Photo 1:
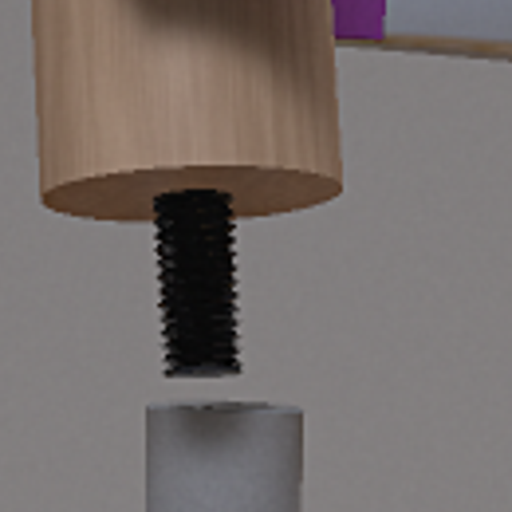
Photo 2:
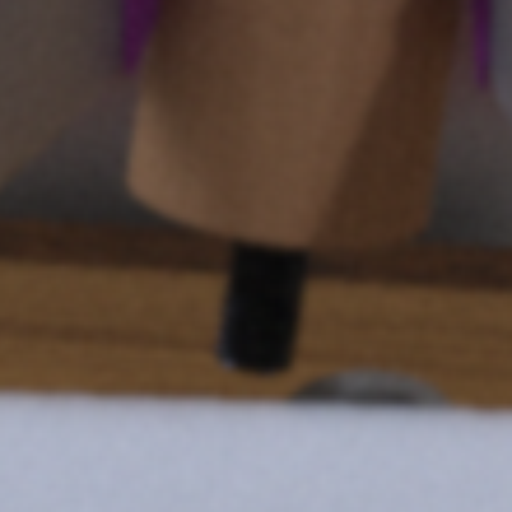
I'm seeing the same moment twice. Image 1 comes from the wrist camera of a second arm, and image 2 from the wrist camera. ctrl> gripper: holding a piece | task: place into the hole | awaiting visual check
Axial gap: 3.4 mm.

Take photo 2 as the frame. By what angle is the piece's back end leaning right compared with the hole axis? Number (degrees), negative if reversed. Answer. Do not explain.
6.7
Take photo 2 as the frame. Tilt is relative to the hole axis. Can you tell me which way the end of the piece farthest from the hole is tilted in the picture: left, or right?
Right
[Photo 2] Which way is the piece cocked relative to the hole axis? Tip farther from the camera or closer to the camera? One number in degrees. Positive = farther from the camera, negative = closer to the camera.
-4.2
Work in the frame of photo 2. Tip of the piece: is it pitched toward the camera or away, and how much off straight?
Toward, 4.2°
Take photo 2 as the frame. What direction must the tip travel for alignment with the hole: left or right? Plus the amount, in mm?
11.2 mm right
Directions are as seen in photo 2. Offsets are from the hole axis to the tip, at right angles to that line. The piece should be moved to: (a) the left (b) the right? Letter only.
b
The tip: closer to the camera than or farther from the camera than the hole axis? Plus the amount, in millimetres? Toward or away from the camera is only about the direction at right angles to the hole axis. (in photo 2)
2.4 mm farther
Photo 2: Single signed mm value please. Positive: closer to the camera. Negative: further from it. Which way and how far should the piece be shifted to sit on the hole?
2.4
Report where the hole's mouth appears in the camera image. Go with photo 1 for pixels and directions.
[225, 404]
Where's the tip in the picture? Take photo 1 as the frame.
[203, 375]
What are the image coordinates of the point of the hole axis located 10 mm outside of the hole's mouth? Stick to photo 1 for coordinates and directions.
[227, 305]
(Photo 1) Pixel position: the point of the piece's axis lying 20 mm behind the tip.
[190, 160]
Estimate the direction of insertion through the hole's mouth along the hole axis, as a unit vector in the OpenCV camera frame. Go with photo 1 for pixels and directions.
[-0.03, 0.98, 0.22]
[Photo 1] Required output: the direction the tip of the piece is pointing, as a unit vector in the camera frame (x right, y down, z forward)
[0.05, 0.99, 0.11]
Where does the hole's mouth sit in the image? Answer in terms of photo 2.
[369, 406]
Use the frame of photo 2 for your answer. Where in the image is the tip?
[254, 360]
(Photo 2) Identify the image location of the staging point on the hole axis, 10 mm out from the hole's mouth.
[374, 310]
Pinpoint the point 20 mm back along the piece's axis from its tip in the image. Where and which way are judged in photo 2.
[284, 162]
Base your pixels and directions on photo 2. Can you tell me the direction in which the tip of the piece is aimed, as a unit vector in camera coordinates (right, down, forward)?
[-0.17, 0.97, 0.18]
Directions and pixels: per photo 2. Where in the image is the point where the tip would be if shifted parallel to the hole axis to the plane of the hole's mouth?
[253, 392]
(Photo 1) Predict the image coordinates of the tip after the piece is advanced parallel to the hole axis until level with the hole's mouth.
[202, 411]
